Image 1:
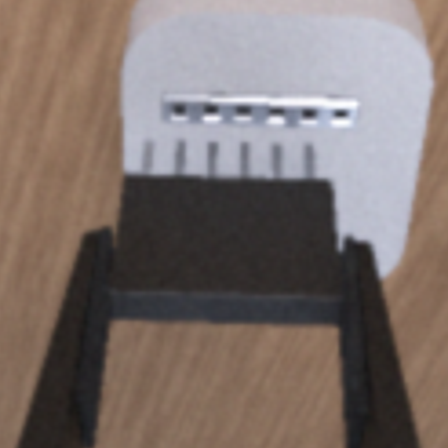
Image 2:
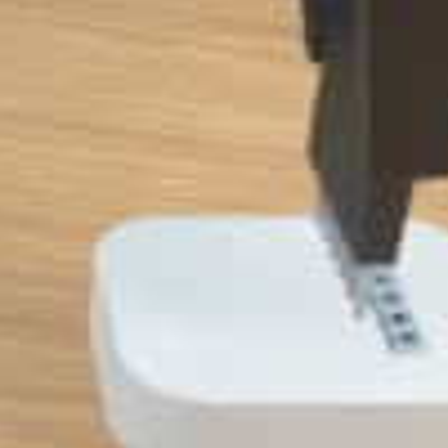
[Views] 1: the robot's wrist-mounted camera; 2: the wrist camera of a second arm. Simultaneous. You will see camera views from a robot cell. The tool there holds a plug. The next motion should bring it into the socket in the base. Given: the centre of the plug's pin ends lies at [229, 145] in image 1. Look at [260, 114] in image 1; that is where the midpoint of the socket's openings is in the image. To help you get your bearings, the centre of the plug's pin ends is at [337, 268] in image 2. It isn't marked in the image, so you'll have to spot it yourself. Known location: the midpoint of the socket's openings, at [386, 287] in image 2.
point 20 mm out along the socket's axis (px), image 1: [261, 202]
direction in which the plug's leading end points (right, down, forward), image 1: [0.02, -0.60, 0.80]
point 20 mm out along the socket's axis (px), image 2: [416, 165]
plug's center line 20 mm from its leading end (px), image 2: [361, 146]
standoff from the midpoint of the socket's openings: 0.2 mm
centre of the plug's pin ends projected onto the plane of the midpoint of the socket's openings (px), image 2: [337, 269]
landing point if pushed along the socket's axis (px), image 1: [229, 144]
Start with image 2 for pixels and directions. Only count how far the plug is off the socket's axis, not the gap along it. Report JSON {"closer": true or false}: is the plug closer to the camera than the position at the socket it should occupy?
{"closer": false}
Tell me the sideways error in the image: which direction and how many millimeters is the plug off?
Left, 7.7 mm
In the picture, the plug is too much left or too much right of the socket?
Too much left
